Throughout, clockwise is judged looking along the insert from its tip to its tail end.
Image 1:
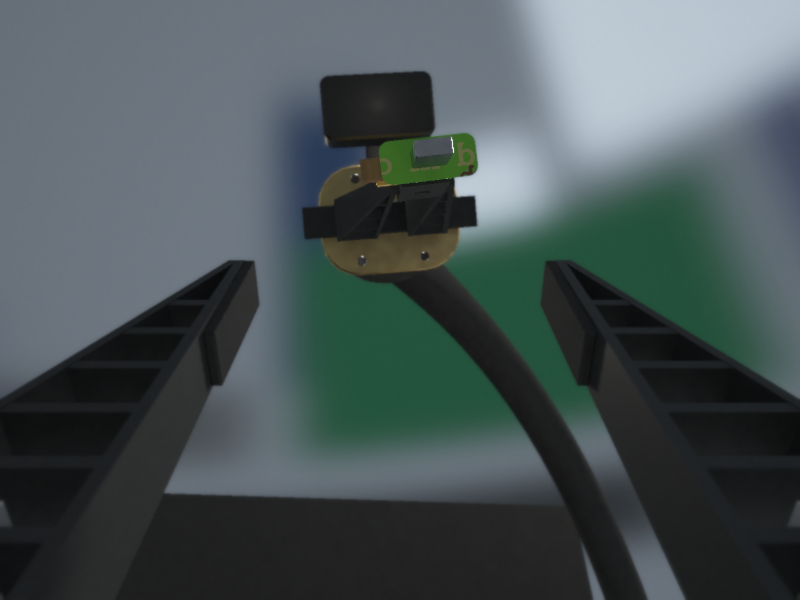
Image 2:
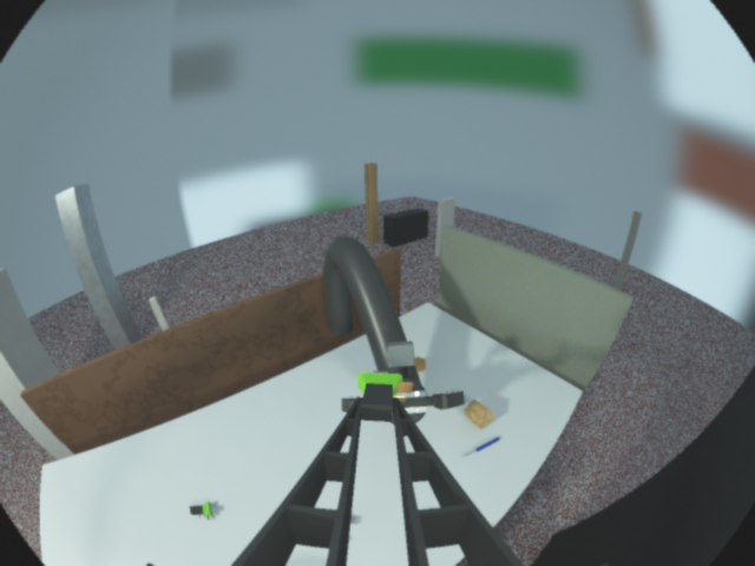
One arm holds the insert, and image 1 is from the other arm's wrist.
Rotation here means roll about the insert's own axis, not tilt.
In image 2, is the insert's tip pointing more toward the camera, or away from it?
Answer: away
